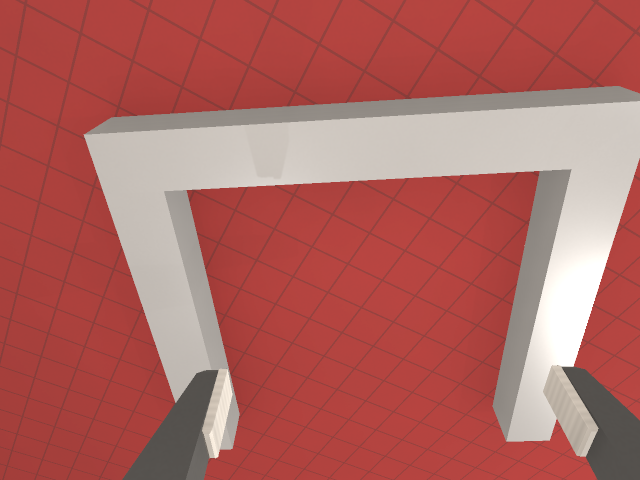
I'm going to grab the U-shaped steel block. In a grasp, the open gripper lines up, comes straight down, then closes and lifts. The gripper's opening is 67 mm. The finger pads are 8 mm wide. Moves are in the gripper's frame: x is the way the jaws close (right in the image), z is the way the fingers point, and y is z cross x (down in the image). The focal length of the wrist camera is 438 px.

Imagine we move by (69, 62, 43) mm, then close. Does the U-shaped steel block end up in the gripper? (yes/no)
no

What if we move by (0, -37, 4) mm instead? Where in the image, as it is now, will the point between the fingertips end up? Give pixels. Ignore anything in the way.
(394, 217)

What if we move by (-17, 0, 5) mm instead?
(305, 363)

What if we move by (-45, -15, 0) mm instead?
(162, 327)
